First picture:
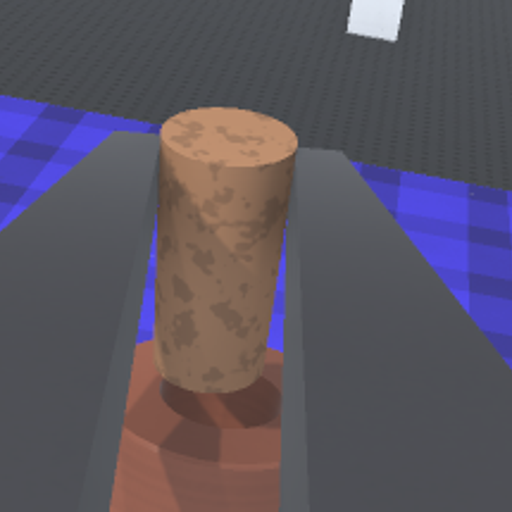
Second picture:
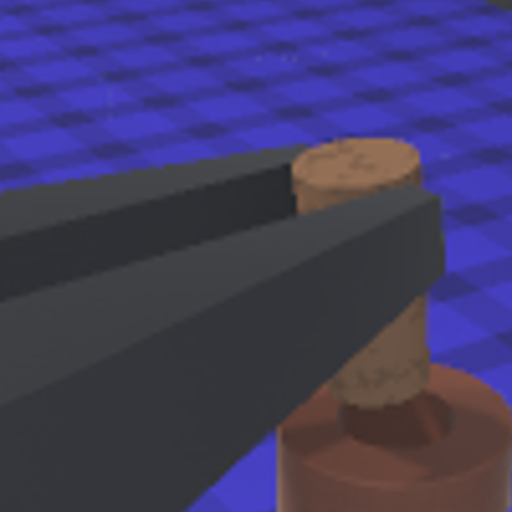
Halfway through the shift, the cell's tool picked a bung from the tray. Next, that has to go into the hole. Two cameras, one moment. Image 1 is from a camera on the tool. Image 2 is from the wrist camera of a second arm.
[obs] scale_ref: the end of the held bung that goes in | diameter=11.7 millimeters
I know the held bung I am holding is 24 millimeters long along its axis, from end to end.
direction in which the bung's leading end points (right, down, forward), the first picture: [-0.10, 0.89, 0.43]
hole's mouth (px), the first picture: [221, 394]
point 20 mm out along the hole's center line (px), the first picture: [251, 211]
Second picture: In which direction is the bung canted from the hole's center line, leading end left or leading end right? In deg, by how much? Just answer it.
right, 6 degrees
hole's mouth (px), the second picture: [396, 416]
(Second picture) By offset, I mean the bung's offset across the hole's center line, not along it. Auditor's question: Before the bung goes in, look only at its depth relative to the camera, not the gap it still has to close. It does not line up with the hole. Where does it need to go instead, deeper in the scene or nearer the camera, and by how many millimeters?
Nearer the camera, 1 mm
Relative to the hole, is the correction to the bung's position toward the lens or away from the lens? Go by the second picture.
Toward the lens
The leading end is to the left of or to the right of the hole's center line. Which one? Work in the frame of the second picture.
left
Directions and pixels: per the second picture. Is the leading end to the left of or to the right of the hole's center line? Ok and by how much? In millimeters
left, 2 mm
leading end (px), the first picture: [208, 361]
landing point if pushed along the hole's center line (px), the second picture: [377, 412]
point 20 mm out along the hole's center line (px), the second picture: [400, 243]
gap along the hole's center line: 4 mm
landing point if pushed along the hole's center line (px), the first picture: [202, 397]
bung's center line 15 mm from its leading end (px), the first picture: [221, 226]
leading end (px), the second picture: [377, 378]
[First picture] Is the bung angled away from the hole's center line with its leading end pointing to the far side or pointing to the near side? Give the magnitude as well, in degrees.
far side, 5 degrees
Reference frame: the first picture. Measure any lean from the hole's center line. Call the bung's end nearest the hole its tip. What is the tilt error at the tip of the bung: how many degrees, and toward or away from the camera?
5° away from the camera
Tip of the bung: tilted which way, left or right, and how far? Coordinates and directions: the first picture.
3° to the right
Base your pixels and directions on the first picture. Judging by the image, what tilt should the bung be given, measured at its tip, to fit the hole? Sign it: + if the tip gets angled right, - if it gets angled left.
-3°
